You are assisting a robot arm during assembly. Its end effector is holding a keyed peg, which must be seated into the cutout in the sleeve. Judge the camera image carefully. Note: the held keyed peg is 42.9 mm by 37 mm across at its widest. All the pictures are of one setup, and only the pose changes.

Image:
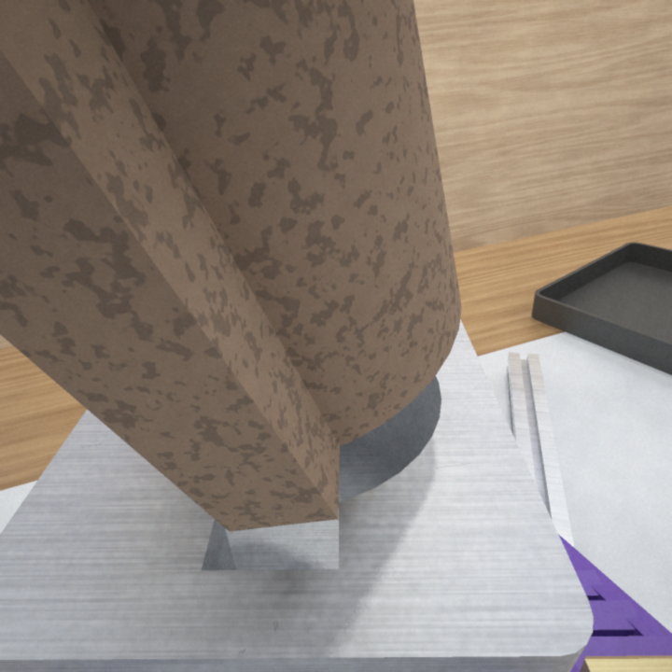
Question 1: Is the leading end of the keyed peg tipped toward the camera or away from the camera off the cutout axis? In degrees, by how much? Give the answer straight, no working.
Away, 9°

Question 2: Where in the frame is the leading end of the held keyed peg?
x=307, y=330

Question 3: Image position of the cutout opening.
x=293, y=385

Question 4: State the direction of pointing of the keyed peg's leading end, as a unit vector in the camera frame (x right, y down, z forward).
[0.30, 0.69, 0.66]

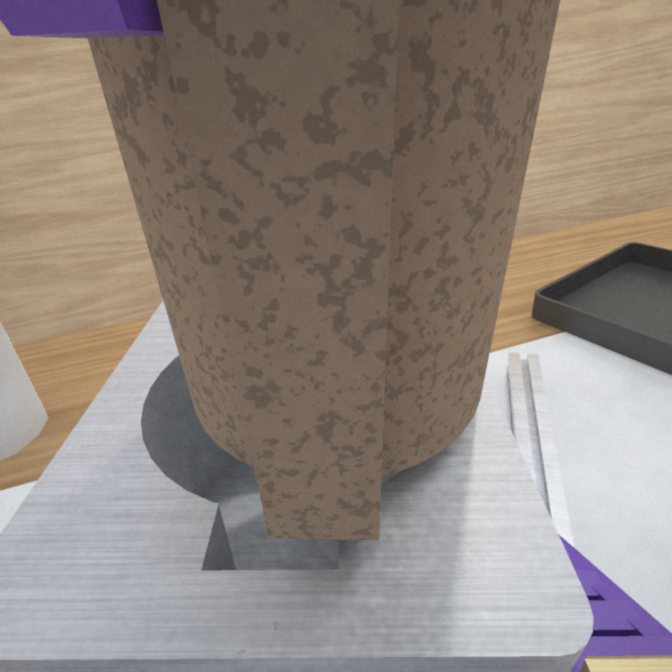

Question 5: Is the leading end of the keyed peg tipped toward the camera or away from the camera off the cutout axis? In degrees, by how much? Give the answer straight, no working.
Away, 1°

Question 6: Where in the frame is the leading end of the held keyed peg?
x=336, y=372

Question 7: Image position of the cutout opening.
x=293, y=385

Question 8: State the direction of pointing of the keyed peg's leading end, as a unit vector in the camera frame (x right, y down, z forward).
[0.03, 0.83, 0.56]

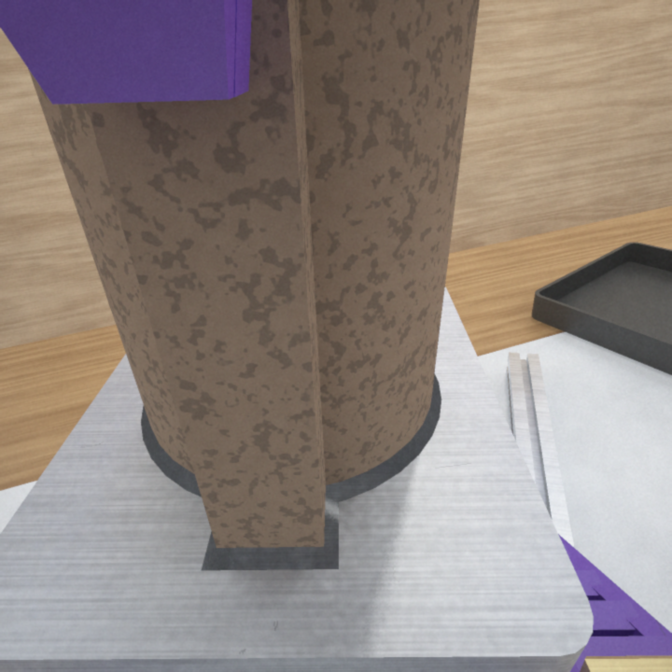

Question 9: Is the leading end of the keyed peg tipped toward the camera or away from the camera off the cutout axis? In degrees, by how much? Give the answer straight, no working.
0°

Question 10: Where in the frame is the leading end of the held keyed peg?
x=293, y=384

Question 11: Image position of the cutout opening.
x=293, y=385

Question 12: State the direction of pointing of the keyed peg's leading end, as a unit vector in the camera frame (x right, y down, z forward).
[0.02, 0.84, 0.54]

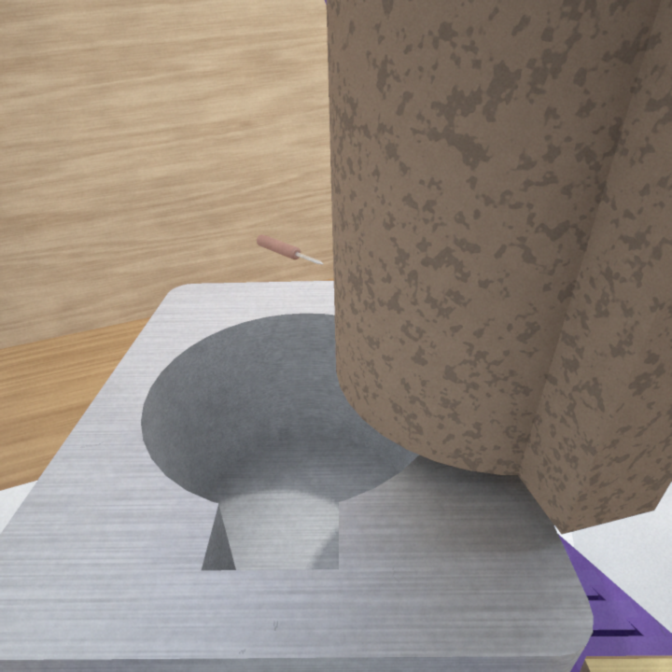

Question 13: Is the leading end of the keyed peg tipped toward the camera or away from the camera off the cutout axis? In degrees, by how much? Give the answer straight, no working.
0°

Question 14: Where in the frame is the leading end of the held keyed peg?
x=472, y=371

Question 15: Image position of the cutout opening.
x=293, y=385

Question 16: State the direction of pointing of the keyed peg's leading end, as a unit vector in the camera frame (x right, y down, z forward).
[0.02, 0.84, 0.54]
